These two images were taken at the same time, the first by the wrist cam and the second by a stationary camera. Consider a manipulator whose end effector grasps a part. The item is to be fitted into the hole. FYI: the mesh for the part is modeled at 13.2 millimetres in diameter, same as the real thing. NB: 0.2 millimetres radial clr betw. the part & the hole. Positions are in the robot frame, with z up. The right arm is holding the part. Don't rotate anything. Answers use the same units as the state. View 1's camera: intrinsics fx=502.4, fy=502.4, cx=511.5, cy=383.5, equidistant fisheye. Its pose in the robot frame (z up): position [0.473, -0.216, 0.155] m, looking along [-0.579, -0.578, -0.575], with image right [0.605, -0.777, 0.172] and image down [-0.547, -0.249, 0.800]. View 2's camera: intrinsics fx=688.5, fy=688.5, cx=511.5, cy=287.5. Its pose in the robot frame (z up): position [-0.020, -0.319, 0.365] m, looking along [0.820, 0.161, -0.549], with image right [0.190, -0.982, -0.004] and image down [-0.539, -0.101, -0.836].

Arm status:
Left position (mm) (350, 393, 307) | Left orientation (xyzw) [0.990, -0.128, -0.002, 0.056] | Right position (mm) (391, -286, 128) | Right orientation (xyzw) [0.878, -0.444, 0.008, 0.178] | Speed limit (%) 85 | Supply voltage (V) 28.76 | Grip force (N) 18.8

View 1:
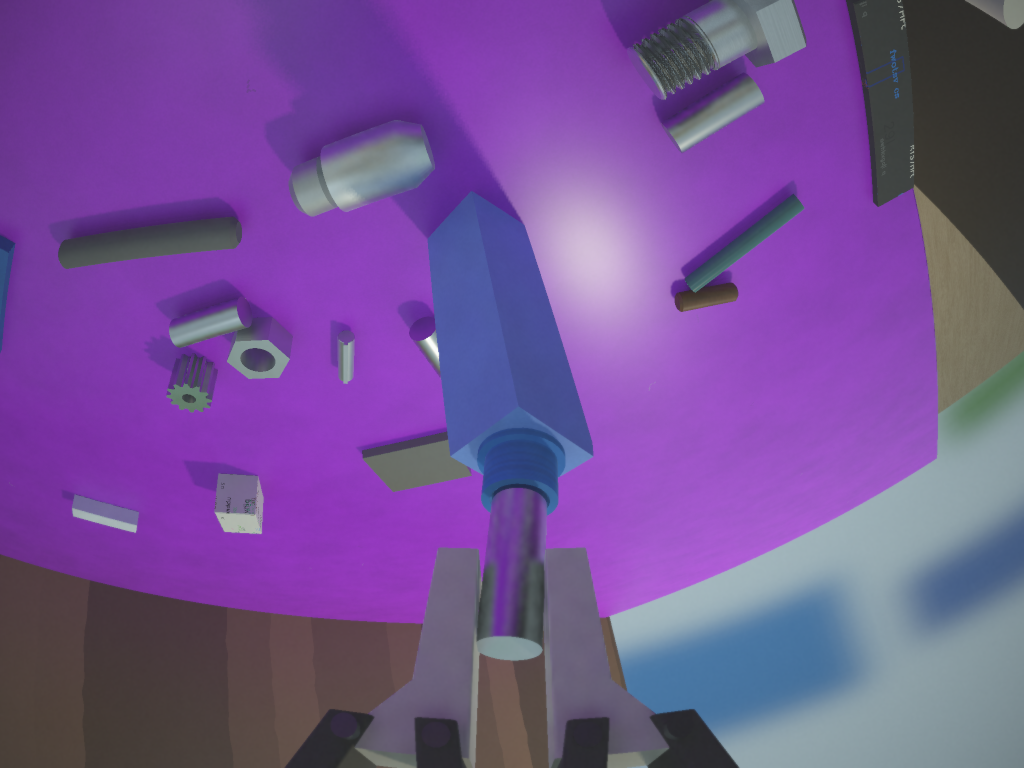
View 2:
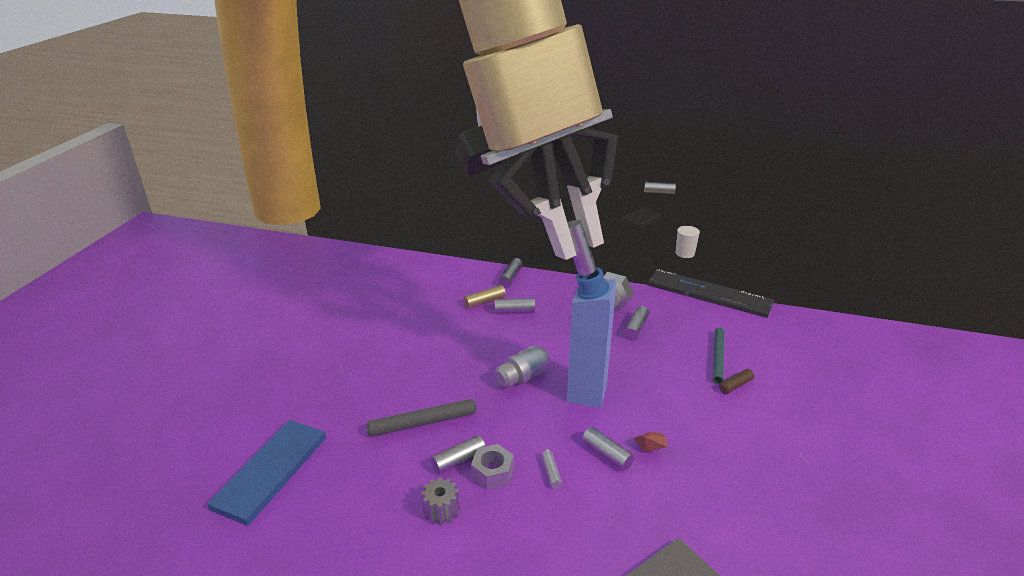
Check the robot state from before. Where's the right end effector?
(391, -286, 128)
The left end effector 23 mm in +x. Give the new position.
(373, 393, 307)
